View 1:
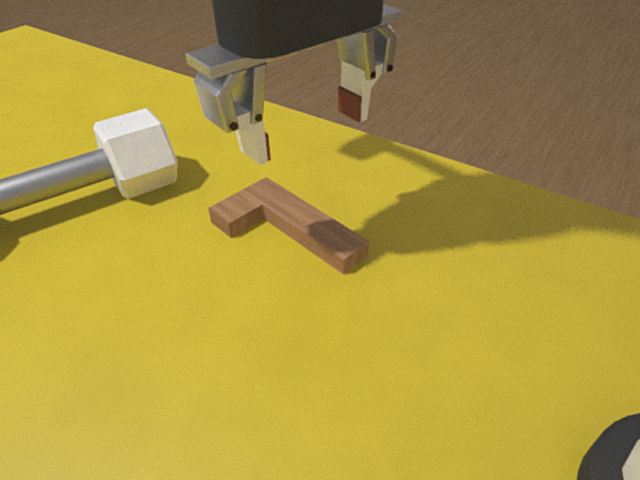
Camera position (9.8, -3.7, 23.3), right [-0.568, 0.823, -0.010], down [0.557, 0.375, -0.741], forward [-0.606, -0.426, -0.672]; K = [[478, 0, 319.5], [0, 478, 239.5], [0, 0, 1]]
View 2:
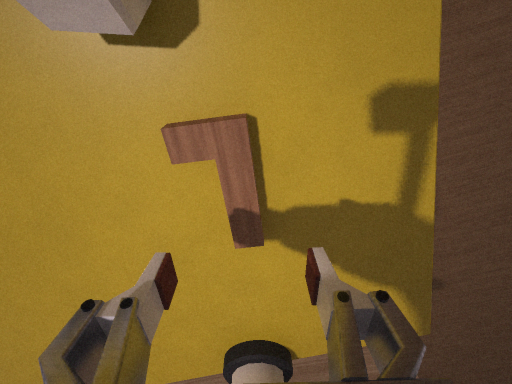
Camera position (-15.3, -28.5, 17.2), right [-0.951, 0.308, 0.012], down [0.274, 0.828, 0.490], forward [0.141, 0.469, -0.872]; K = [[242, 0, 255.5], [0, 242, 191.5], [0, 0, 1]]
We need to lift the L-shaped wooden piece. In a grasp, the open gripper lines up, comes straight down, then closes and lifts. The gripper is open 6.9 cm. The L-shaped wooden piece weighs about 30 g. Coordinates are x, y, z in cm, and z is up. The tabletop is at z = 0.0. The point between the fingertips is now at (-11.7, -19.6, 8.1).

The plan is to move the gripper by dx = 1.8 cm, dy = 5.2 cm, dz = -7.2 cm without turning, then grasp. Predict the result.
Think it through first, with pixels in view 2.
Open fingertips: (205, 250) and (282, 247)
Their height above the table: 0.9 cm
Way in: clear.
The fingers overlap it by 0.5 cm from their tips.
Width at the pads: 2.5 cm
Once gripped, the pads press on it head-on.
Weight: about 30 g
Center of mass: (230, 178), 6.3 cm horizontally from the middle of where it's gripped
The pads can hold that.
Answer: It's held firmly, and lifts cleanly.
